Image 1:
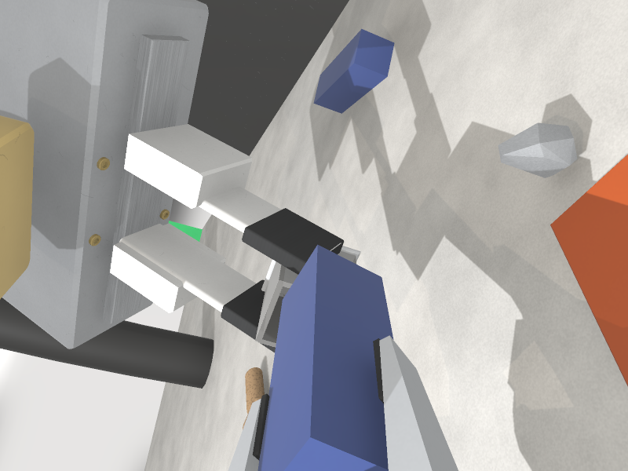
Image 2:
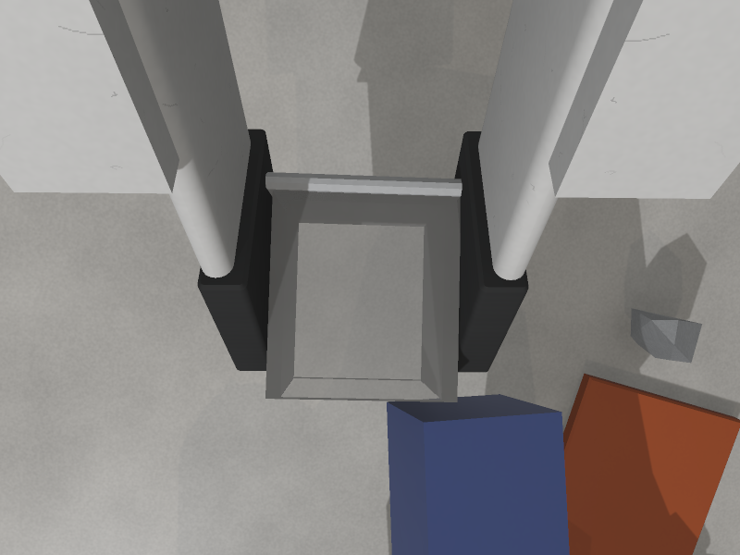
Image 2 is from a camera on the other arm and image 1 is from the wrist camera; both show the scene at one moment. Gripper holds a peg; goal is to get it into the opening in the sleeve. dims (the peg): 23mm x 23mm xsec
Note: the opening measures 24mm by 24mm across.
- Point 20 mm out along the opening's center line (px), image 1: (302, 366)
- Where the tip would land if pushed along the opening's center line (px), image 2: (467, 388)
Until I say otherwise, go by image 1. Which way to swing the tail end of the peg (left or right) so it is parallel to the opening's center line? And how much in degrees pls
0°
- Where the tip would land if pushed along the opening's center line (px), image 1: (331, 282)
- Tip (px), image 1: (331, 288)
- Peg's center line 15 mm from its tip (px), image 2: (470, 494)
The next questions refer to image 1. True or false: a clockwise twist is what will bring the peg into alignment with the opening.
False
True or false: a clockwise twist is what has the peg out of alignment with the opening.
True
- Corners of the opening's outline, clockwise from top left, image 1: (282, 286), (351, 307), (326, 357), (262, 339)
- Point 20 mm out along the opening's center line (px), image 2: (356, 508)
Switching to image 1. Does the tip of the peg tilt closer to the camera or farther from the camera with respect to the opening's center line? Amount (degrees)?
3° farther
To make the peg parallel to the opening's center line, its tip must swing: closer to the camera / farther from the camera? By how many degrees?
3° closer
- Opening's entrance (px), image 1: (305, 323)
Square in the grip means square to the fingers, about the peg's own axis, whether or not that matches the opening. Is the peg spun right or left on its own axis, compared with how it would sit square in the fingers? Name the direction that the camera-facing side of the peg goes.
Left
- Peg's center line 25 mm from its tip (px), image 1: (332, 338)
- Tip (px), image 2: (466, 406)
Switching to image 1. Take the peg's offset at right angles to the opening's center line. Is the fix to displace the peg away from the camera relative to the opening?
Yes
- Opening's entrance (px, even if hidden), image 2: (359, 387)
